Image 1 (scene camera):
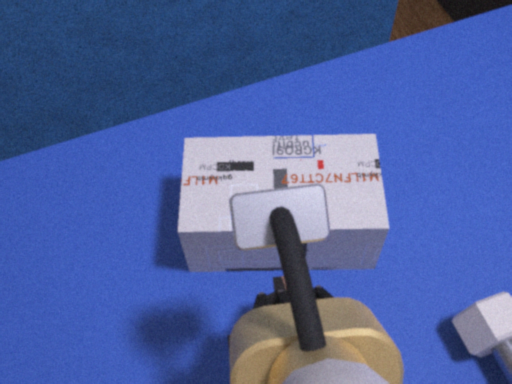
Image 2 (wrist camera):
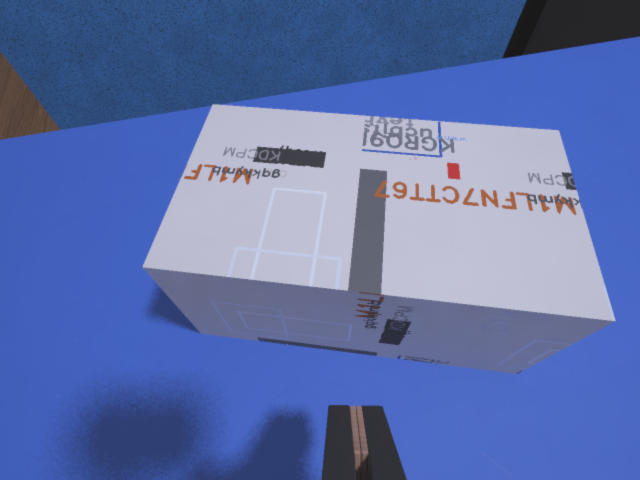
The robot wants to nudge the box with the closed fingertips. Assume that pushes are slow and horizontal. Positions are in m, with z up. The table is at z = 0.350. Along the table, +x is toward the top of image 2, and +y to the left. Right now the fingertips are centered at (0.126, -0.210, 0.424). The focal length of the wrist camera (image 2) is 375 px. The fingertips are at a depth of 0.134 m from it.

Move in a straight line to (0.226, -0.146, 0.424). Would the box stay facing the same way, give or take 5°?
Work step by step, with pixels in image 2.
The push goes from (355, 427) to (217, 205).
In image 2, it goes mostly up.
The center of mass is at (365, 240). Projected to the push's height, it's at (371, 206).
The push's line passes left of the center of mass.
Pushing up, left of the center of mass, turns it clockwise.
Answer: No

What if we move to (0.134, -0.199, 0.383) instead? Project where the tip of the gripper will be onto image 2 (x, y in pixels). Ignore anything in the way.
(325, 416)

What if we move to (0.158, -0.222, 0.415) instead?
(378, 343)
